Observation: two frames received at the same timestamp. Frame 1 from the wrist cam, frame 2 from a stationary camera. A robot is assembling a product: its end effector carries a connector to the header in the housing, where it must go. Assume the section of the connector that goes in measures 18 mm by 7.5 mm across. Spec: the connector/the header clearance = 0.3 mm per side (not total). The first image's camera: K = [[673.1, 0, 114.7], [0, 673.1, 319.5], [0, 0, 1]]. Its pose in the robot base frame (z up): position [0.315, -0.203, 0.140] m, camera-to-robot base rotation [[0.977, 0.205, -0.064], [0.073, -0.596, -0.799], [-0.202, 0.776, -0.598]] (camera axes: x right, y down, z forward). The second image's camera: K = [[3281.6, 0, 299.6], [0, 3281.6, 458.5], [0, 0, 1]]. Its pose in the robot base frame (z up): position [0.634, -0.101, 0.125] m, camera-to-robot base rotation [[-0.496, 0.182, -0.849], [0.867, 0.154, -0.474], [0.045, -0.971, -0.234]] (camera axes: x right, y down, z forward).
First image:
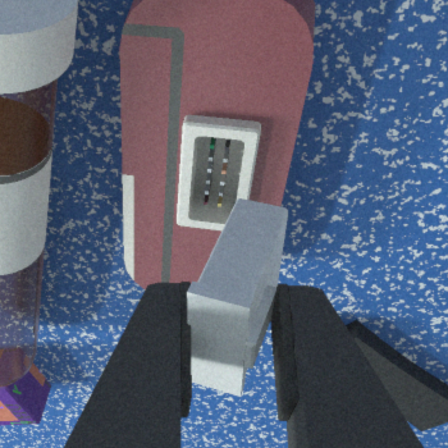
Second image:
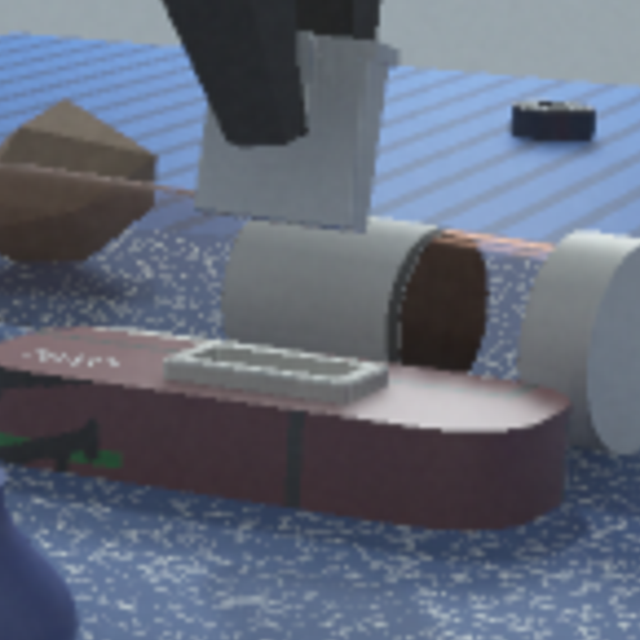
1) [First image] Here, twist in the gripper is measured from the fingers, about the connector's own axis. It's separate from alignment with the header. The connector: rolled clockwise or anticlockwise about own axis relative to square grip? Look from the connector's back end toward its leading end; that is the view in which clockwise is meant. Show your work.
Across its leading end, its midline runs from (234,242) to (282,253)
Square in the fingers, that would run from (234,240) to (282,254)
So it's rolled about 4° anticlockwise
Final answer: anticlockwise
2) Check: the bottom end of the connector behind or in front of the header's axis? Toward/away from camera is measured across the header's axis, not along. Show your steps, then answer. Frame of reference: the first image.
The first image: leading end at (258,247), header at (214,182)
The second image: leading end at (279,222), header at (276,361)
Let g be the gap along the axis, d the offset away from the first image's camera, and s the offset to the right in the first image
s ≈ 8.2 mm
In the first image it looks 8.5 mm out along the axis: 0.65 g + 0.76 d - 0.04 s = 8.5
In the second image it looks 15.1 mm out along the axis: 0.98 g + 0.08 d - 0.19 s = 15.1
Solving: g = 17.3 mm, d = -3.1 mm
Final answer: in front
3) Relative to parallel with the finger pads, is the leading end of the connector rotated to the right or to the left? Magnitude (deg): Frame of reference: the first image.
21 degrees right
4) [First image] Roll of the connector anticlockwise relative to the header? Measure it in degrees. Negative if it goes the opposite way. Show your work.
Across its leading end, its midline runs from (234,242) to (282,253)
Matched to the header, that would run from (234,240) to (282,254)
So it's rolled about 4° anticlockwise
Final answer: 4
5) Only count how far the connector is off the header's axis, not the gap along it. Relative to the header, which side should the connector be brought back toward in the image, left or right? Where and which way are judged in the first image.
Left
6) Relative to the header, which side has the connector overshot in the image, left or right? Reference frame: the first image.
Right
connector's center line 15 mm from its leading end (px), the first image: (227,319)
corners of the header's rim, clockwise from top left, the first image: (194,135), (245,140), (232,225), (187,219)
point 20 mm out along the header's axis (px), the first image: (200,267)
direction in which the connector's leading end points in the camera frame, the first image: [0.40, -0.73, 0.56]
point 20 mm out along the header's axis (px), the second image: (284,185)
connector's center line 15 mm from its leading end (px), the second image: (297,85)
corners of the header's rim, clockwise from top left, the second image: (186,357), (217,345), (367,365), (338,378)
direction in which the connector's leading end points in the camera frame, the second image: [-0.13, 0.99, 0.05]
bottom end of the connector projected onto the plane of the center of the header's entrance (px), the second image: (272,377)
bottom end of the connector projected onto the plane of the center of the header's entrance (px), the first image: (265,173)
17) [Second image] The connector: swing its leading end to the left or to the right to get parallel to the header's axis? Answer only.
right
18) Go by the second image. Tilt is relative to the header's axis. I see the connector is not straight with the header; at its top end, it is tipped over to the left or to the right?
It is tipped to the right.
